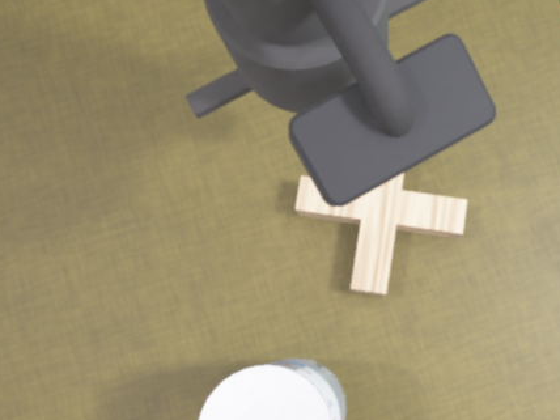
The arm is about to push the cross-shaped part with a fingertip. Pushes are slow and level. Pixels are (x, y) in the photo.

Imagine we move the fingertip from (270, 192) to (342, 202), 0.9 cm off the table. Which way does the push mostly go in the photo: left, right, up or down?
right

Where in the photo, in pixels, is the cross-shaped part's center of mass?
(381, 208)

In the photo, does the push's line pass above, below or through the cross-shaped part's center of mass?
Through it

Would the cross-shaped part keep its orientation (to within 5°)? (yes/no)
yes
